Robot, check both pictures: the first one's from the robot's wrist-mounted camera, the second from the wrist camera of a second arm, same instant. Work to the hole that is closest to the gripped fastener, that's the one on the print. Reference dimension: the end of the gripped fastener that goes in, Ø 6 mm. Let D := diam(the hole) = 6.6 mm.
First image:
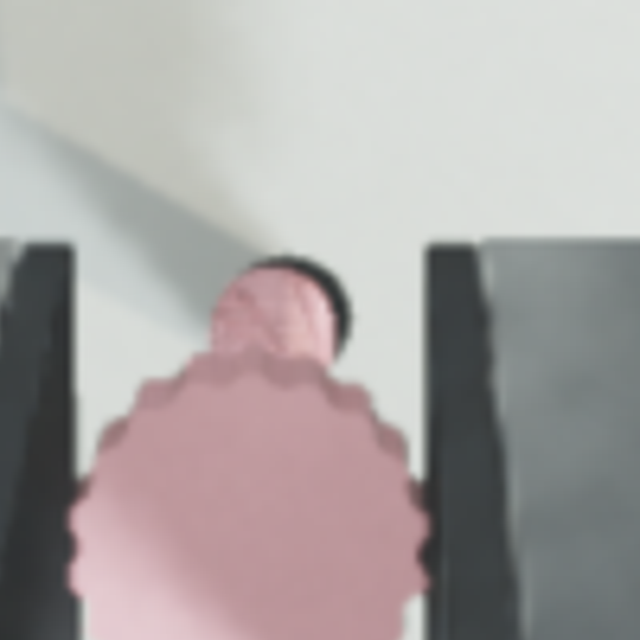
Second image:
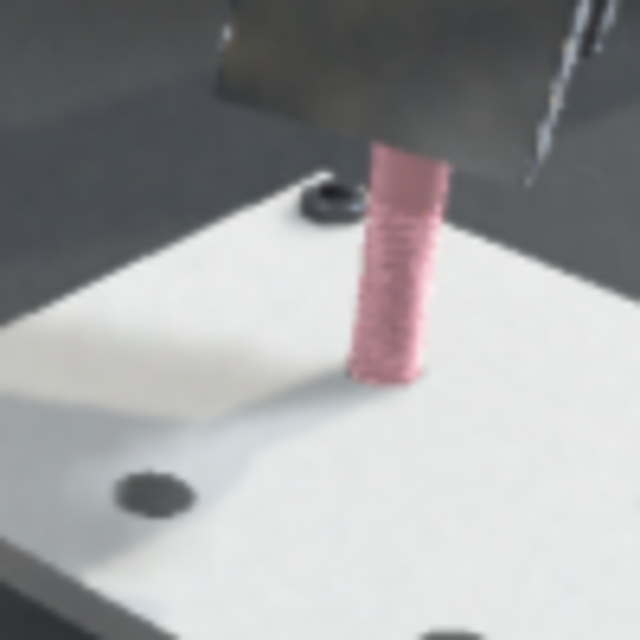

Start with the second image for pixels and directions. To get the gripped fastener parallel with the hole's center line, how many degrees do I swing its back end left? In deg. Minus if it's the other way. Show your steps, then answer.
Tip at [383, 371]
10 mm back along its center line: [398, 263]
If it were straight, that would be at [398, 263]
The difference has a component of 0.0 px left
At about 12.82 px/mm, that's 0.0 / 12.82 = 0.0 mm
Its back end leans asin(0.0 / 10) = 0° that way
Final answer: 0
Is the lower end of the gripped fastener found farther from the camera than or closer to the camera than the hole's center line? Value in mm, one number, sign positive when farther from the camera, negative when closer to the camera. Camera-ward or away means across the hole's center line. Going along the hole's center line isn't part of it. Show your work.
The second image: tip at [383, 371], hole at [383, 367]
The first image: tip at [270, 323], hole at [288, 318]
Let g be the gap along the axis, d the offset away from the second image's camera, and s the offset to the right in the second image
s ≈ 0.1 mm
In the second image it looks -0.3 mm out along the axis: 0.87 g + 0.5 d = -0.3
In the first image it looks -0.9 mm across the axis (right is positive): 0.97 d + 0.25 s = -0.9
Solving: g = 0.2 mm, d = -1.0 mm
Final answer: -1.0
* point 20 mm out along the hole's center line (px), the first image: [277, 451]
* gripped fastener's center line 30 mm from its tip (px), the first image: [249, 539]
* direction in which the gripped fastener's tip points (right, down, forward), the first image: [0.00, -0.06, 1.00]
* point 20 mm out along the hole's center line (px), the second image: [413, 146]
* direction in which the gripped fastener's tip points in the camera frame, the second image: [0.02, 0.83, 0.56]
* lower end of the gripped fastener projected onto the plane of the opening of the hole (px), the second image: [383, 372]
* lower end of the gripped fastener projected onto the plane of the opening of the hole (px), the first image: [270, 322]
